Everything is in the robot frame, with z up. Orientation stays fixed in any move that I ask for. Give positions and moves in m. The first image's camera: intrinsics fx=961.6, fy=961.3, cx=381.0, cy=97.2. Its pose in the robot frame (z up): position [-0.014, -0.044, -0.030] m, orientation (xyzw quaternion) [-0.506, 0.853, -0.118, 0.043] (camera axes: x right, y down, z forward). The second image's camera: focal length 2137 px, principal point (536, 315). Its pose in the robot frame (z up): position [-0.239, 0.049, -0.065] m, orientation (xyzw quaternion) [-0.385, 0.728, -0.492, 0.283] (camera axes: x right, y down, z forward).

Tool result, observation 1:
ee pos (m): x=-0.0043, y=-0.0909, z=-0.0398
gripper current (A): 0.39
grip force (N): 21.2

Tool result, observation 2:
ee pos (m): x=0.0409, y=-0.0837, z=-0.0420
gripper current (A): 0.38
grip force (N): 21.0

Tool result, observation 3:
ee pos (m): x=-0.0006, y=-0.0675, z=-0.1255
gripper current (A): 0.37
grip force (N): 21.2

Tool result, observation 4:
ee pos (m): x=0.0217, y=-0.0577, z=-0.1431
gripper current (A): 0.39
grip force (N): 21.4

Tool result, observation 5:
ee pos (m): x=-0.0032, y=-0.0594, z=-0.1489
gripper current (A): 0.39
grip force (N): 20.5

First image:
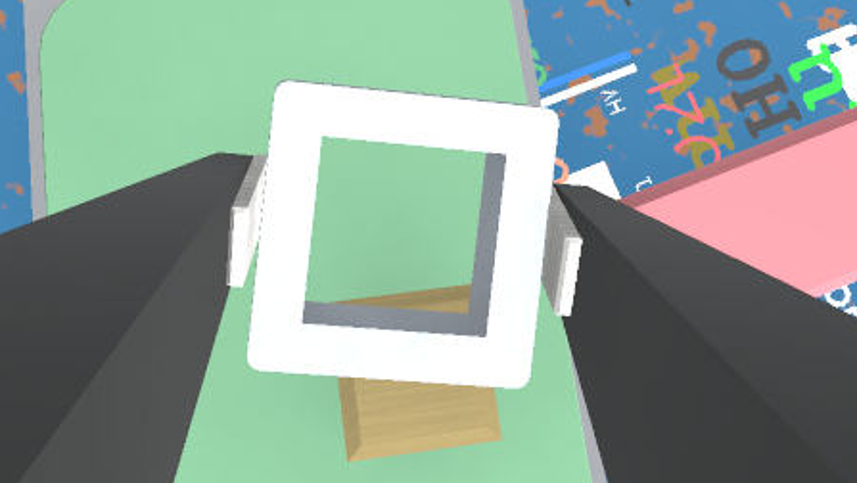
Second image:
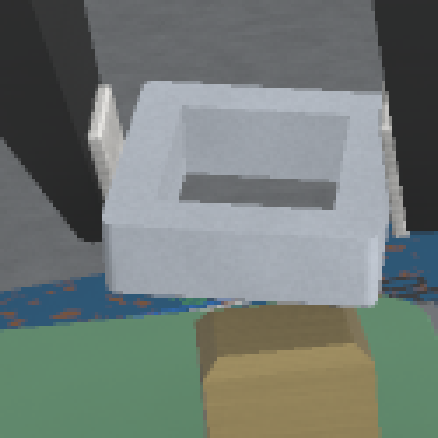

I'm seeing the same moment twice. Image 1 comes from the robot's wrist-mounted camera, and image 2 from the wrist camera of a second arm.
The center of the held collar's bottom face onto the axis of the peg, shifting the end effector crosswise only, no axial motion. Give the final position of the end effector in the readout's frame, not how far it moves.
x=-0.0204, y=-0.0535, z=-0.1489
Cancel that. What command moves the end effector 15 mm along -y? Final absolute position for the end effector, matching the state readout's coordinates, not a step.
x=-0.0032, y=-0.0744, z=-0.1489
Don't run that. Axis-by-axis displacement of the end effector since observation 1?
x=0.0011, y=0.0315, z=-0.1091
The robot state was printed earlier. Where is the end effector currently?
x=-0.0032, y=-0.0594, z=-0.1489
